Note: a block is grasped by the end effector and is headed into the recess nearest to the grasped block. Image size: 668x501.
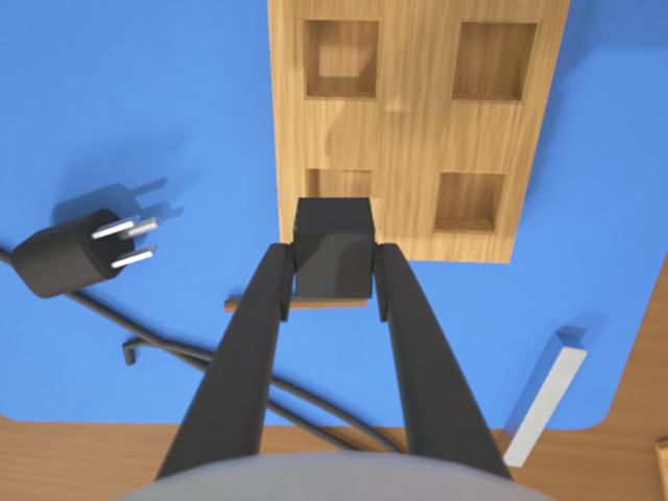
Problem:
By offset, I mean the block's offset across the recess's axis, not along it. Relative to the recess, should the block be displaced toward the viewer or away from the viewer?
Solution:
Away from the viewer
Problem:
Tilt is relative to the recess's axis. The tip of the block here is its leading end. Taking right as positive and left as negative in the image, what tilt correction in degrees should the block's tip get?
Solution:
3°
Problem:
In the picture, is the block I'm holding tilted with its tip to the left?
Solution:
Yes
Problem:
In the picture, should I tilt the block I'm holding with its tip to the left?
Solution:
No
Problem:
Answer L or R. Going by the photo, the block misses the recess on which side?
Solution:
L
